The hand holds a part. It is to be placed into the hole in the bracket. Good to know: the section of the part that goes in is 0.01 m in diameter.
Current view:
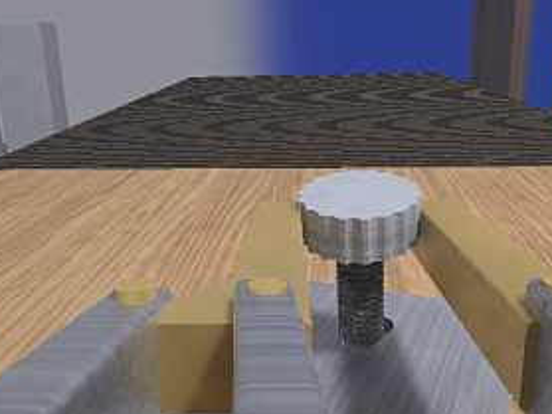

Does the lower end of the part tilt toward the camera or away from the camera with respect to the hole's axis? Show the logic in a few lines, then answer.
Lower end at (361, 335)
30 mm back along its center line: (359, 211)
If it were straight, that would be at (363, 203)
The difference has a component of 6.5 px toward the camera
At about 1.37 px/mm, that's 6.5 / 1.37 = 4.7 mm
Its top leans asin(4.7 / 30) = 9° that way, so its lower end points away from the camera
=> away
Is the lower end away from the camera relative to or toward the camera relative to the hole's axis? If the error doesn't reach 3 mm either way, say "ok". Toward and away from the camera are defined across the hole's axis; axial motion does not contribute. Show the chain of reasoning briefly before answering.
Lower end at (361, 335), hole at (369, 324)
Gap along the axis ≈ 2.7 mm
Pushed straight in, it lands at (360, 346)
Its miss has a component of 21.6 px toward the camera
Scale that way ≈ 2.05 px/mm
Offset = 21.6 / 2.05 = 10.5 mm
=> toward
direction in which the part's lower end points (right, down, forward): [0.07, 0.89, 0.45]
